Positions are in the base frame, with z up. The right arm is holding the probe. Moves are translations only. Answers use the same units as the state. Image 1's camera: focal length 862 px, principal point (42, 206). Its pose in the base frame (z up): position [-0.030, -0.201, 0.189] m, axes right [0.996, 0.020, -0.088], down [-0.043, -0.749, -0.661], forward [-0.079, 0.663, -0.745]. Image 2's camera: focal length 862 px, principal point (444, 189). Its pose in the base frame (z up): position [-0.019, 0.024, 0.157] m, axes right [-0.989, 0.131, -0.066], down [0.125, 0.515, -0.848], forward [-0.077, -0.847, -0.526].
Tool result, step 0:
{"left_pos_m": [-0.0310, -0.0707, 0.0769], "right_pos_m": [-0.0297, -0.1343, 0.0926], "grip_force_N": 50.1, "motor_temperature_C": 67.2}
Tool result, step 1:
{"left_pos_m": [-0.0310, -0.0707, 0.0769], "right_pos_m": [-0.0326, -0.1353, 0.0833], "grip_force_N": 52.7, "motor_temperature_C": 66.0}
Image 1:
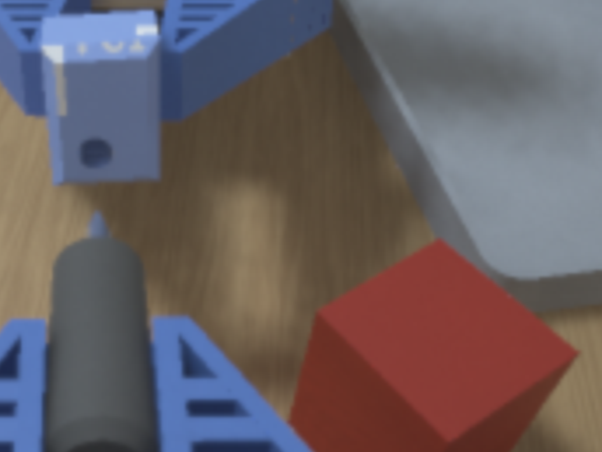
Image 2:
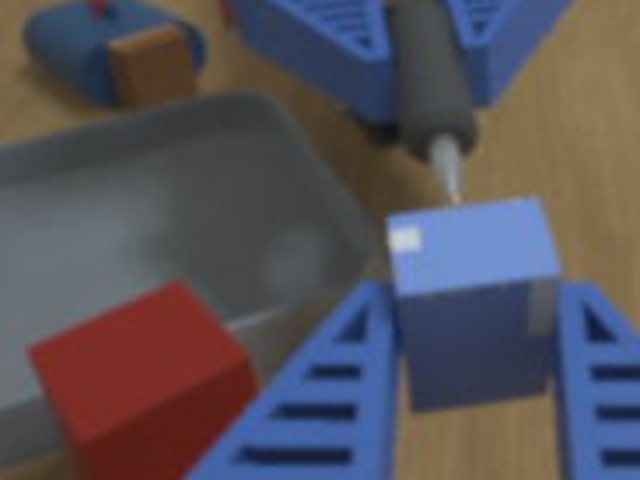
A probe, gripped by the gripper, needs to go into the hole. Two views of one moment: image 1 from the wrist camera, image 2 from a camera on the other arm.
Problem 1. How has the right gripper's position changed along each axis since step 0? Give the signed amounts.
[-0.0029, -0.0010, -0.0093]
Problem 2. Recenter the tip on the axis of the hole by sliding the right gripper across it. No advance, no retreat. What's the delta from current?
[-0.0001, 0.0001, 0.0004]
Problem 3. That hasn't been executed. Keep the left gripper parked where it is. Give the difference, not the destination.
[0.0000, 0.0000, 0.0000]
